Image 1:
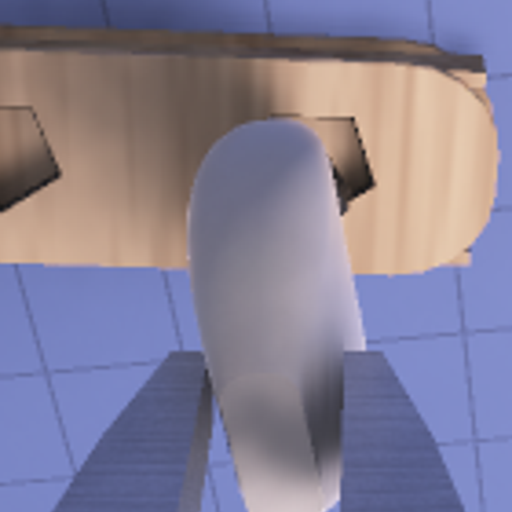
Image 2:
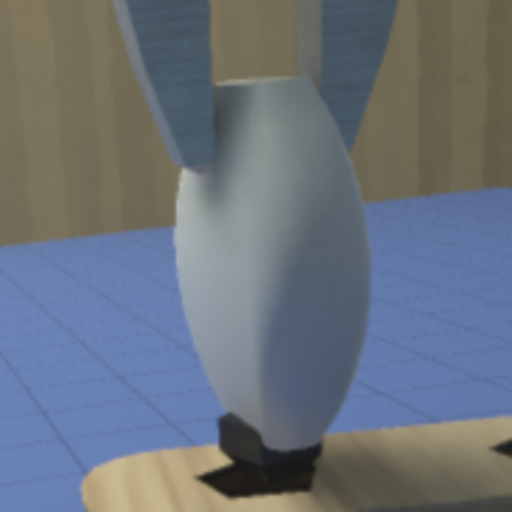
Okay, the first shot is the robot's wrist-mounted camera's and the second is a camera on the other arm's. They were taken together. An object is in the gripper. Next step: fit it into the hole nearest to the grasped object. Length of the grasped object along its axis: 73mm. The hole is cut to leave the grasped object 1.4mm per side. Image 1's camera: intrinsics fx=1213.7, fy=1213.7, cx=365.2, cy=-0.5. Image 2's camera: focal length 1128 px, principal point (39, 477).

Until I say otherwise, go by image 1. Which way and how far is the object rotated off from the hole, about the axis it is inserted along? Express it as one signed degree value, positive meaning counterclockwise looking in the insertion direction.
+11.4°
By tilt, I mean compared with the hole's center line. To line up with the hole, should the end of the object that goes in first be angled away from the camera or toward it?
toward
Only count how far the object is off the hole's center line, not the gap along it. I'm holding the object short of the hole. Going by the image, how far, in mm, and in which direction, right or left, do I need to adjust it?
3.2 mm, right
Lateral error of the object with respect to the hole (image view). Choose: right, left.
Left
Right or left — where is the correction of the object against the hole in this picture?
Right
